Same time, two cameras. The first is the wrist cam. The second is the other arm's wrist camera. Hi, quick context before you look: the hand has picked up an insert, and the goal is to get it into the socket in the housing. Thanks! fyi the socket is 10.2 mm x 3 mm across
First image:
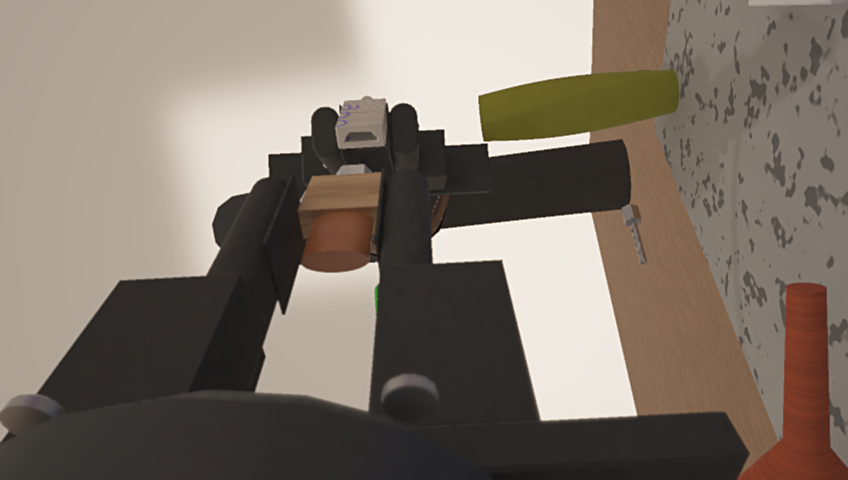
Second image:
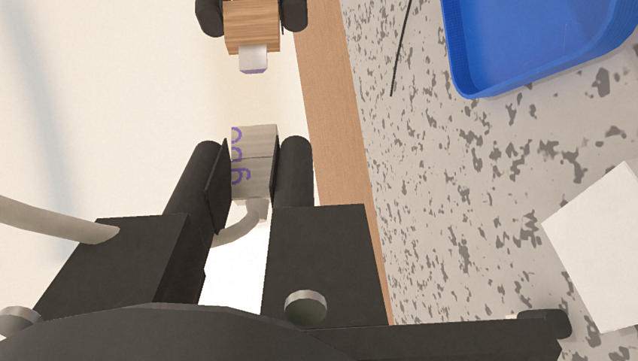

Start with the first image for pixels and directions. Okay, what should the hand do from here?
It's lined up and straight, so guide it straight in.
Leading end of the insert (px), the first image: (353, 169)
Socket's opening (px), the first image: (360, 136)
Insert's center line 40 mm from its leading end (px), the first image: (336, 256)
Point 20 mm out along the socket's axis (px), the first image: (354, 166)
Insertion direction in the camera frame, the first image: [-0.02, -0.56, 0.83]
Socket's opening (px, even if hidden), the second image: (255, 129)
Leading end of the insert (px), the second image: (253, 71)
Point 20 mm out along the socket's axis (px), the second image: (253, 76)
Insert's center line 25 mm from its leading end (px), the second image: (252, 12)
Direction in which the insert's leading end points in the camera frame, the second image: [0.08, 0.94, -0.32]
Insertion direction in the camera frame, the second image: [0.08, 0.94, -0.32]
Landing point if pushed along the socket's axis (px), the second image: (255, 129)
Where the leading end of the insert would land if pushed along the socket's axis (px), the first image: (360, 136)
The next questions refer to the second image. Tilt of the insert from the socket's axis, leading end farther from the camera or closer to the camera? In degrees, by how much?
0°
